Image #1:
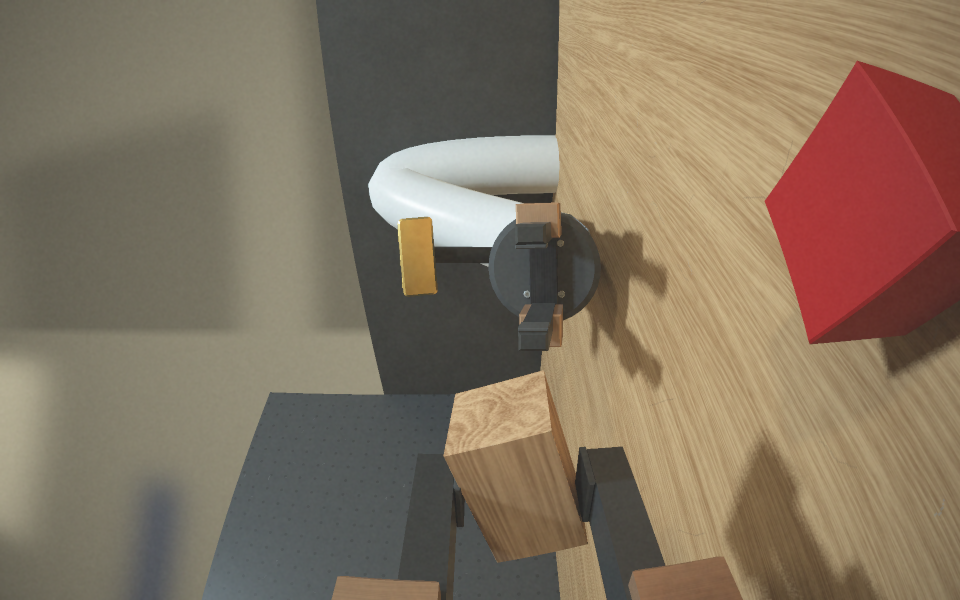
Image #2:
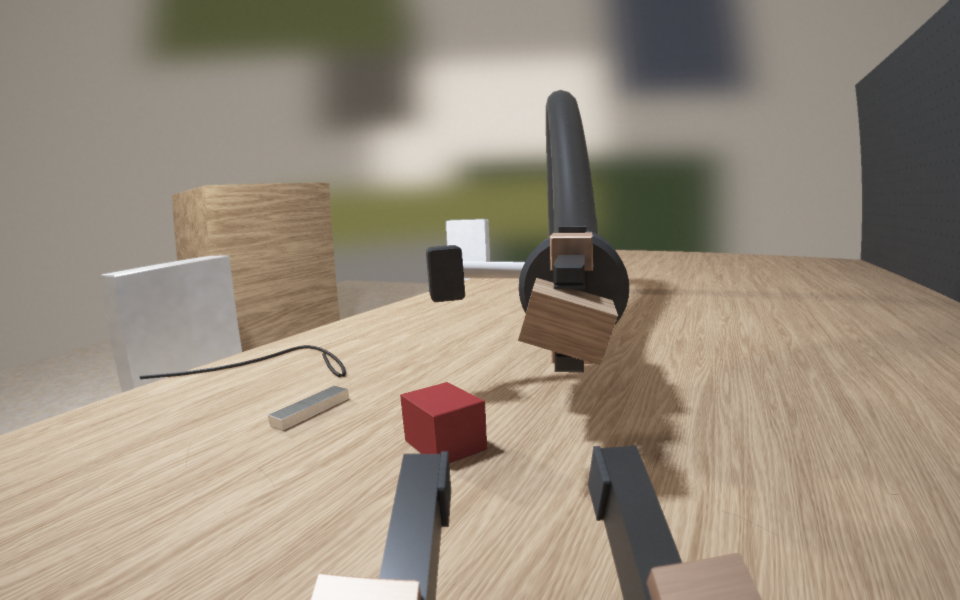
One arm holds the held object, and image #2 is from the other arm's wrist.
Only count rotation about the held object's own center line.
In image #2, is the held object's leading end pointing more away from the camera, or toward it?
Toward

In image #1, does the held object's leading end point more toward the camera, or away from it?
Away

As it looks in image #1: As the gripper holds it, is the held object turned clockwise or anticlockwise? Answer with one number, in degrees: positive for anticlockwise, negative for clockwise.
17
